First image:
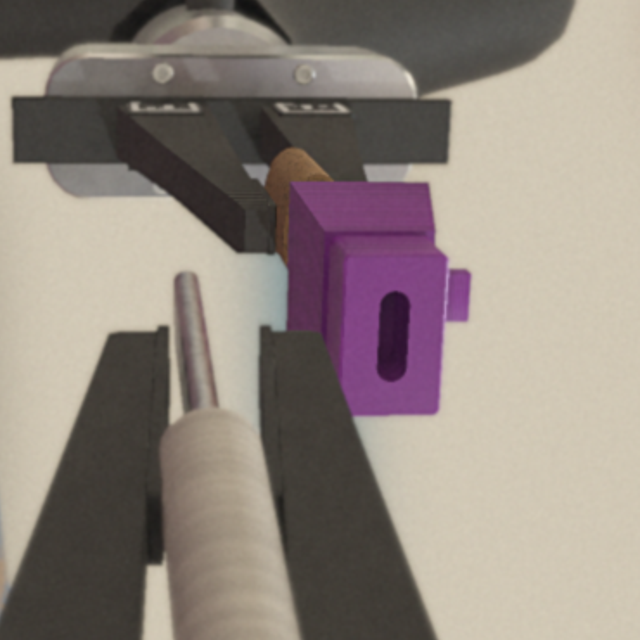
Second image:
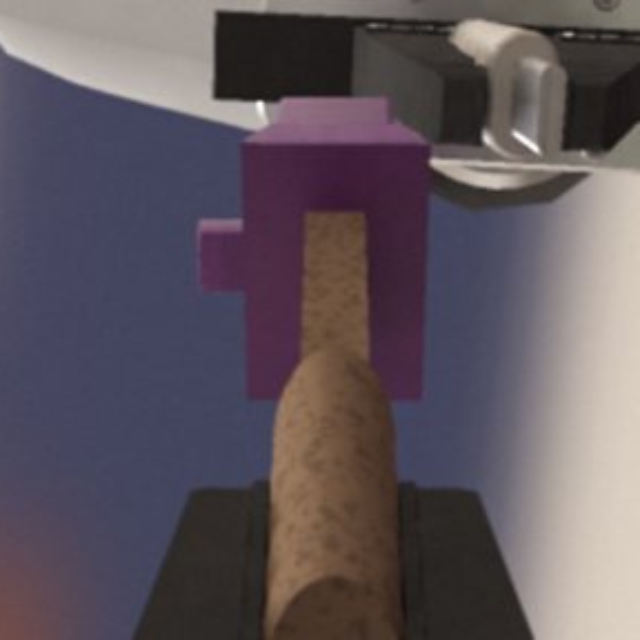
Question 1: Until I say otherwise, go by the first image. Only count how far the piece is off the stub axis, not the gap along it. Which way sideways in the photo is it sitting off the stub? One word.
right
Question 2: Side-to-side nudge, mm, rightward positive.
-20.9 mm
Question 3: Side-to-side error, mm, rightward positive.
20.9 mm
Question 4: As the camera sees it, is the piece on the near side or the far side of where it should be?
the far side
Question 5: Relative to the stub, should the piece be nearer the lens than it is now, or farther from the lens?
Nearer
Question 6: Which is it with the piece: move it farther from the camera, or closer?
Move it closer to the camera, 13.6 mm.
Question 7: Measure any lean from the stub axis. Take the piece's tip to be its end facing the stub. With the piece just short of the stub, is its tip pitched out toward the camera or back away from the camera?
Out toward the camera
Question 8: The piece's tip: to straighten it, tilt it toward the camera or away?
Away, by 16°.
